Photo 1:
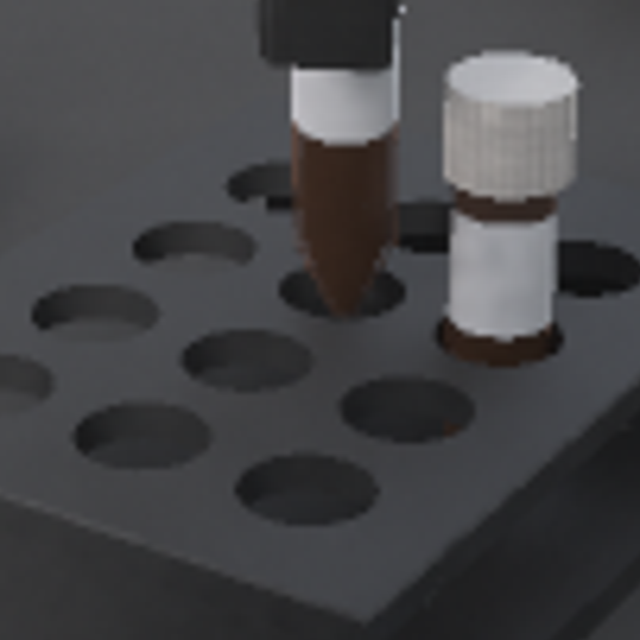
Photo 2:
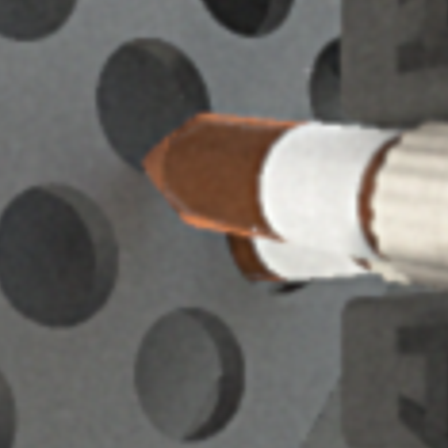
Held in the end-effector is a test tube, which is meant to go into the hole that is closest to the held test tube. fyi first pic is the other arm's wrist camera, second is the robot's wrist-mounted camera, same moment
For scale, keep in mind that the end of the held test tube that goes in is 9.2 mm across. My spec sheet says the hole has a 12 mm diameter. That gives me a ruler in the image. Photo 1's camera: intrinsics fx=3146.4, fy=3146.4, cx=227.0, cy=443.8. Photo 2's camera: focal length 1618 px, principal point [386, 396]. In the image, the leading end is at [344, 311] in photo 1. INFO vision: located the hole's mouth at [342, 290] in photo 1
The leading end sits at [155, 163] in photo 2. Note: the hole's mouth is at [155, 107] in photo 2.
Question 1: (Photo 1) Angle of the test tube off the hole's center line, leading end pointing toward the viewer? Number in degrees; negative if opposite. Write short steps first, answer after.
If it were straight, the test tube would be seen about 63° from end-on
It's seen about 52° from end-on
Its back end leans 63 - 52 = 11° toward the viewer, so its leading end points away from the viewer
Answer: -11
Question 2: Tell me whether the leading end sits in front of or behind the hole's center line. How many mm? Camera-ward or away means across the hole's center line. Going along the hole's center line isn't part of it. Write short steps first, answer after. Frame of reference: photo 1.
Photo 1: leading end at [344, 311], hole at [342, 290]
Photo 2: leading end at [155, 163], hole at [155, 107]
Let g be the gap along the axis, d the offset away from photo 1's camera, and s the offset to the right in photo 1
s ≈ 0.2 mm
In photo 1 it looks -1.9 mm out along the axis: 0.89 g + 0.45 d = -1.9
In photo 2 it looks 4.6 mm across the axis (down is positive): -0.92 d + 0.39 s = 4.6
Solving: g = 0.4 mm, d = -4.9 mm
Answer: in front, 4.9 mm
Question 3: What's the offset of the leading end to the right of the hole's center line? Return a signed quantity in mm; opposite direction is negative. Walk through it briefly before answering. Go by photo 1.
Leading end at [344, 311], hole at [342, 290]
Gap along the axis ≈ 0.4 mm
Pushed straight in, it lands at [343, 314]
Its miss has a component of 2.1 px to the right
Scale that way ≈ 10.79 px/mm
Offset = 2.1 / 10.79 = 0.2 mm
Answer: 0.2
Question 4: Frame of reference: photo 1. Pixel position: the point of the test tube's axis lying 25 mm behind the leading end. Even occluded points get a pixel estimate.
[345, 83]
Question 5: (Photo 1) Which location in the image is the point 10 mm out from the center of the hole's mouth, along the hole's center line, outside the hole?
[345, 193]
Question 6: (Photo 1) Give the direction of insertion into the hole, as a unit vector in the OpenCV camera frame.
[-0.01, 0.87, 0.49]
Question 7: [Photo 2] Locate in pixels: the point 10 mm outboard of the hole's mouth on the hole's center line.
[226, 90]
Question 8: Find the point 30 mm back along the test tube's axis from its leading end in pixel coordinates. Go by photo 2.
[380, 195]
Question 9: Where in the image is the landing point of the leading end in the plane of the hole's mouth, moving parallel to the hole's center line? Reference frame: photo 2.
[153, 163]
